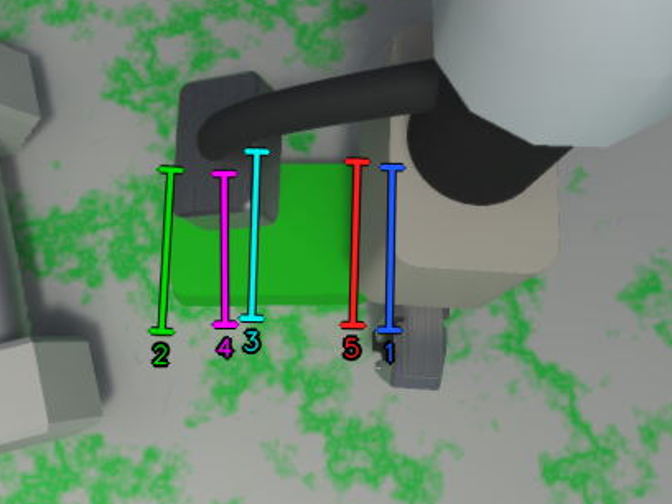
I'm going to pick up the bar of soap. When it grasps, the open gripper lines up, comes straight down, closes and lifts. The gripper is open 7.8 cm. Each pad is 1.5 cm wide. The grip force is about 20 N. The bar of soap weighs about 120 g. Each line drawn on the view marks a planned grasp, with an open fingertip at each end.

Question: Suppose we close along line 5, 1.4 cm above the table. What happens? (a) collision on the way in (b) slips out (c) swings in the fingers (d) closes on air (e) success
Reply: e
